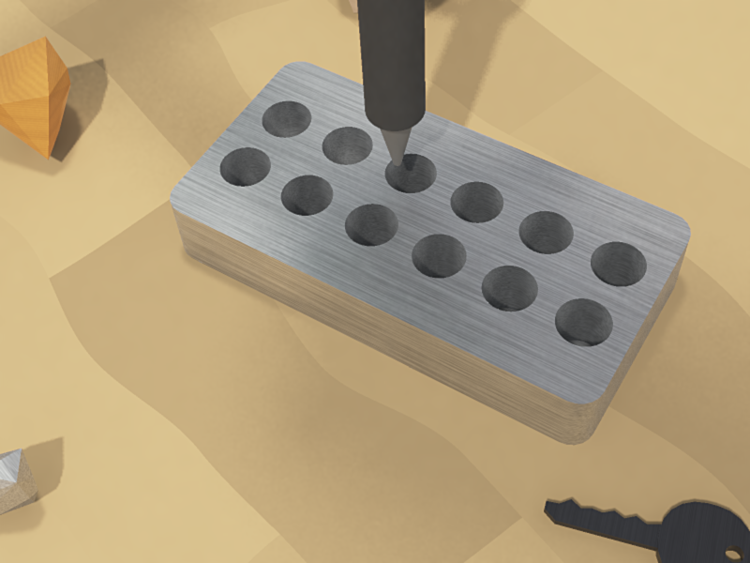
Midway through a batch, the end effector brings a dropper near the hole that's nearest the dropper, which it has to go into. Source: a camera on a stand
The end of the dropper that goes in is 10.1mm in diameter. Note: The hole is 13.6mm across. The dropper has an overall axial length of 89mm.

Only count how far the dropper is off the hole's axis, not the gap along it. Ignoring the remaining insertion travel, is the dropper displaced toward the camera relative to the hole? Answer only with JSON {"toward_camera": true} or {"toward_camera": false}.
{"toward_camera": true}
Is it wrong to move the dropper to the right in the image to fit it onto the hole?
No
